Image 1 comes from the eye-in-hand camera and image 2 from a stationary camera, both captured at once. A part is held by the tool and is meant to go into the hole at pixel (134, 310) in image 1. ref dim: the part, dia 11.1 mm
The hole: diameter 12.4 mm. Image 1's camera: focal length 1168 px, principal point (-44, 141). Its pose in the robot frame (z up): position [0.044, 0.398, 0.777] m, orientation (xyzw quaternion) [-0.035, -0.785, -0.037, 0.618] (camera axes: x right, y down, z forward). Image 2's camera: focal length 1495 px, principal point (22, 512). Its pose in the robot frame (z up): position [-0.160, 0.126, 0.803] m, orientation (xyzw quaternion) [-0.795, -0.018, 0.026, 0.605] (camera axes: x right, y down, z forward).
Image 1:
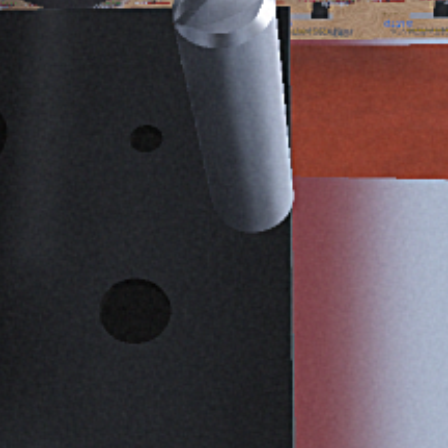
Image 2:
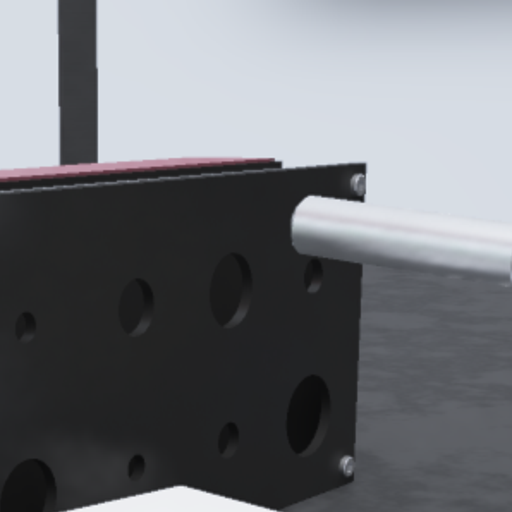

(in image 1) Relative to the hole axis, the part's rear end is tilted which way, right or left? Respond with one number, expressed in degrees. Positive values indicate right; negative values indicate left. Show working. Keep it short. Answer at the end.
Leading end at (252, 200)
30 mm back along its center line: (234, 81)
If it were straight, that would be at (257, 73)
The difference has a component of 23.7 px left
At about 8.55 px/mm, that's 23.7 / 8.55 = 2.8 mm
Its rear end leans asin(2.8 / 30) = 5° that way, so its leading end points right
=> -5

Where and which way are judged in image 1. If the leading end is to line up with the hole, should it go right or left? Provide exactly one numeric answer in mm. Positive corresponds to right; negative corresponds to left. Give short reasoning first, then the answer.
Leading end at (252, 200), hole at (134, 310)
Gap along the axis ≈ 40.1 mm
Pushed straight in, it lands at (248, 320)
Its miss has a component of 112.8 px right
Scale that way ≈ 5.94 px/mm
Offset = 112.8 / 5.94 = 19.0 mm
=> -19.0

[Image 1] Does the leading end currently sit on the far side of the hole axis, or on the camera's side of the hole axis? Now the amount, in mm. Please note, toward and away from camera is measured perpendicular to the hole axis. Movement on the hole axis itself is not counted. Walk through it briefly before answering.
Image 1: leading end at (252, 200), hole at (134, 310)
Image 2: leading end at (302, 224), hole at (136, 307)
Let g be the gap along the axis, d the offset away from image 1's camera, and s the offset to the right in image 1
s ≈ 19.0 mm
In image 1 it looks 13.1 mm out along the axis: 0.43 g + 0.9 d - 0.1 s = 13.1
In image 2 it looks 30.3 mm out along the axis: 0.79 g - 0.59 d - 0.15 s = 30.3
Solving: g = 40.1 mm, d = -2.5 mm
=> camera's side, 2.5 mm

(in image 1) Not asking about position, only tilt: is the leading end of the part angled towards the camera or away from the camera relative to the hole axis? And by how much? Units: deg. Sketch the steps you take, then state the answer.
If it were straight, the part would be seen about 30° from end-on
It's seen about 29° from end-on
Its rear end leans 30 - 29 = 1° towards the camera, so its leading end points away from the camera
=> away, 1 degree
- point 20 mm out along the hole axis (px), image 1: (126, 256)
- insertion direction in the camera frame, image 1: [0.19, 0.55, 0.82]
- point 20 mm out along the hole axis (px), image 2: (213, 314)
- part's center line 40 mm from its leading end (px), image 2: (498, 253)
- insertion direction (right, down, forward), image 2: [-0.74, -0.17, 0.65]
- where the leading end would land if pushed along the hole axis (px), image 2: (139, 216)

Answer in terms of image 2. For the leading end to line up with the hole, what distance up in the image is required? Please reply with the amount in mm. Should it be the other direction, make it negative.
-19.1

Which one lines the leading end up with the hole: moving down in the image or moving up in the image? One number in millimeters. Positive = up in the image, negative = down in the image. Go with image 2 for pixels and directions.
-19.1
